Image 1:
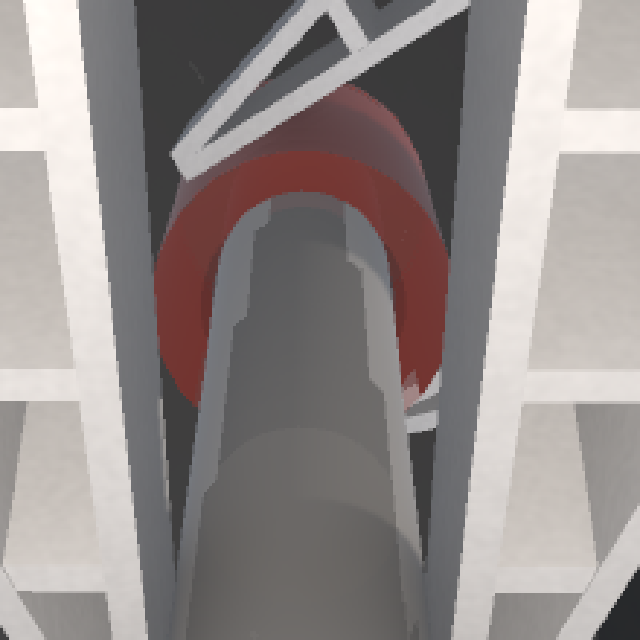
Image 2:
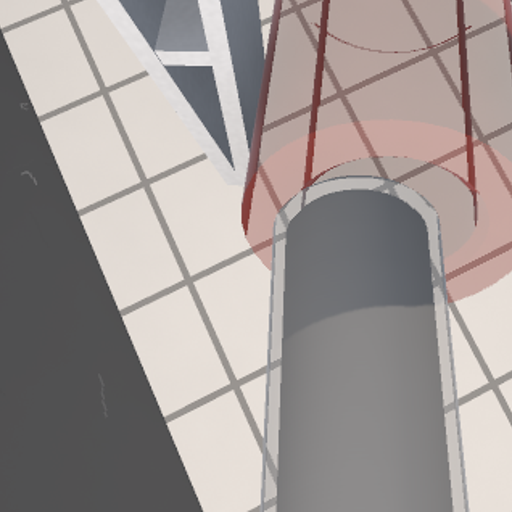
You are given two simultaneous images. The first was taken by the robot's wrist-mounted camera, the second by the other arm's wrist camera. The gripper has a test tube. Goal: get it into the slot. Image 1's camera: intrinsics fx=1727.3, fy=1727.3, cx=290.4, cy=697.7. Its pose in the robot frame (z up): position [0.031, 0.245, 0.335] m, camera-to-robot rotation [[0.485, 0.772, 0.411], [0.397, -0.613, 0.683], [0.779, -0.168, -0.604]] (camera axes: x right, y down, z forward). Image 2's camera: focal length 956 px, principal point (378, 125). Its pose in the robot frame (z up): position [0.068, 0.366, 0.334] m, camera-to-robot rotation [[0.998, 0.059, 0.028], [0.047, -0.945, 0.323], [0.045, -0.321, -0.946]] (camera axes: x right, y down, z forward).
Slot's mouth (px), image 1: (303, 307)
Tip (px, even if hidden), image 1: (303, 272)
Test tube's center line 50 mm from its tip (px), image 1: (301, 493)
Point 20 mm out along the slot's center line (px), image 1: (303, 367)
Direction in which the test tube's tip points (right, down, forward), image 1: [0.01, -0.54, 0.84]
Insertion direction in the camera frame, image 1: [0.01, -0.47, 0.88]
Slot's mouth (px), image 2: (388, 225)
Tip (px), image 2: (356, 223)
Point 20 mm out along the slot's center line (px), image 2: (385, 399)
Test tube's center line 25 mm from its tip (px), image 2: (363, 463)
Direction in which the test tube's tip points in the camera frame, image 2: [-0.04, -0.73, 0.68]
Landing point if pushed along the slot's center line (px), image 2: (357, 211)
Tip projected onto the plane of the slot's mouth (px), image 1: (303, 269)
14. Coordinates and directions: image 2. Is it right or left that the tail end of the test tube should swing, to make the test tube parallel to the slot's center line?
Left
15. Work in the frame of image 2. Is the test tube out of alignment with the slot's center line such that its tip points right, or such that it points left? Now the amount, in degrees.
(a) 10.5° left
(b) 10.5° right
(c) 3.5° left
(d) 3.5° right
c
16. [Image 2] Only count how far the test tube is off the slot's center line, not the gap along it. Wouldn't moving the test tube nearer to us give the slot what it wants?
No
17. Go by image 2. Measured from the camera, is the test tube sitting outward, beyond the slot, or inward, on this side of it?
Inward
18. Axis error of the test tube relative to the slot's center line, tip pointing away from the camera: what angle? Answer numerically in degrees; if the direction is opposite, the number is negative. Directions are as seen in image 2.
-2.3
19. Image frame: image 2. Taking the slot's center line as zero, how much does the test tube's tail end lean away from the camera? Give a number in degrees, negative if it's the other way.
2.3
